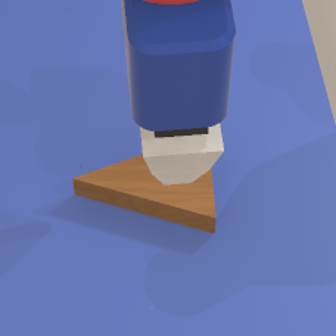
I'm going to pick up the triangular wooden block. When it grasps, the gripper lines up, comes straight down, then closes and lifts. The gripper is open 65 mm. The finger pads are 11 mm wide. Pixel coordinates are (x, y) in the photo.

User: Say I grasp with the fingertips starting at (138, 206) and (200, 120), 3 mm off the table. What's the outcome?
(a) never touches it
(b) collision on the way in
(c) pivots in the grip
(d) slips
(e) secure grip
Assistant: b
